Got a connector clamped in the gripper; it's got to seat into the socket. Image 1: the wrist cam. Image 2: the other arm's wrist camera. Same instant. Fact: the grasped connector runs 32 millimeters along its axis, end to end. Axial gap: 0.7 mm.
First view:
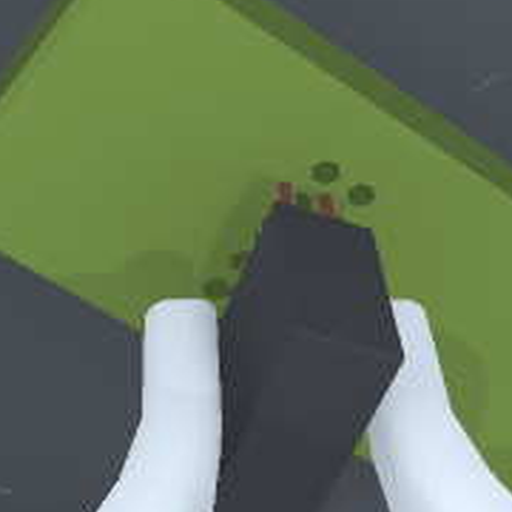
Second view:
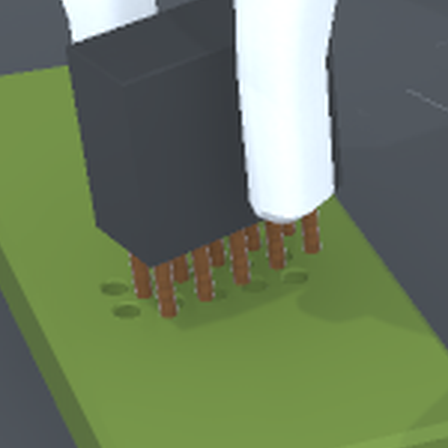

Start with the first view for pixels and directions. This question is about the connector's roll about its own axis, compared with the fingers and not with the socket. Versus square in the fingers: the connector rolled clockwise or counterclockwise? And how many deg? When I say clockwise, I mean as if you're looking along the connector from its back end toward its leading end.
Clockwise, 20°
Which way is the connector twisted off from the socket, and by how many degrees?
Counterclockwise, 16°
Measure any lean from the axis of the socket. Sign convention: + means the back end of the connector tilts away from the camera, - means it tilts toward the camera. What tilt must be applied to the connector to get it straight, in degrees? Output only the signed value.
+2
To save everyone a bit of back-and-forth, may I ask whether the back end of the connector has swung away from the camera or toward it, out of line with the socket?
Toward
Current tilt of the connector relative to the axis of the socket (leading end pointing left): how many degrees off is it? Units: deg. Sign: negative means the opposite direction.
2
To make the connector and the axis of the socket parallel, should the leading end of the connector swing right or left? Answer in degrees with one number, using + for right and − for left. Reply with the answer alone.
2
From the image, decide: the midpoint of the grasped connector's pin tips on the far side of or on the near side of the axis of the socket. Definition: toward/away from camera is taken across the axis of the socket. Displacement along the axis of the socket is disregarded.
Far side
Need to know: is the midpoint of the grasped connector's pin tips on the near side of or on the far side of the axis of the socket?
Far side
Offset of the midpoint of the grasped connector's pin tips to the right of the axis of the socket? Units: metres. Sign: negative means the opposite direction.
-0.0020
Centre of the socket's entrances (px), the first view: (287, 245)
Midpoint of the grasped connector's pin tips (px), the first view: (271, 265)
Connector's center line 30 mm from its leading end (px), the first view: (294, 436)
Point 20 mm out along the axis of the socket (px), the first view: (297, 356)
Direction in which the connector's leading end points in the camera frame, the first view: [-0.01, -0.52, 0.86]
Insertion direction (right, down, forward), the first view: [0.02, -0.55, 0.83]
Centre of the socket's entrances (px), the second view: (206, 281)
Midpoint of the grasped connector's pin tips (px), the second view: (229, 271)
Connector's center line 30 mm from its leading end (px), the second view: (200, 40)
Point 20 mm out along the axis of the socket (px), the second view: (194, 130)
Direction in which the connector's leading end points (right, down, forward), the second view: [-0.02, 0.75, 0.67]
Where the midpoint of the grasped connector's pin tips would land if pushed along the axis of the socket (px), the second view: (230, 276)
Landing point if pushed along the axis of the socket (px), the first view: (271, 261)
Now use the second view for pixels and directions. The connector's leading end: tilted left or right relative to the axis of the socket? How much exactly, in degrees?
Right, 3°
